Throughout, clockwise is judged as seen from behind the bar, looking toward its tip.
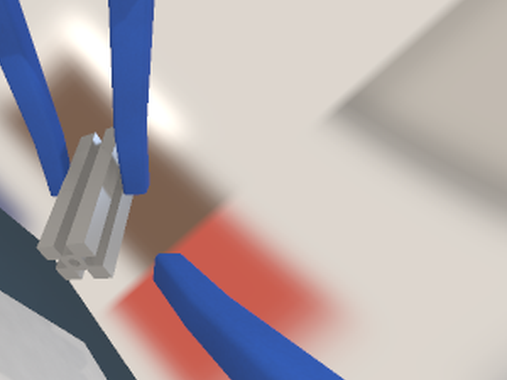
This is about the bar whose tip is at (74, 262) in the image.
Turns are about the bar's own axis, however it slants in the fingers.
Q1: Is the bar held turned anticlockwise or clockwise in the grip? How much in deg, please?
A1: clockwise, 14°
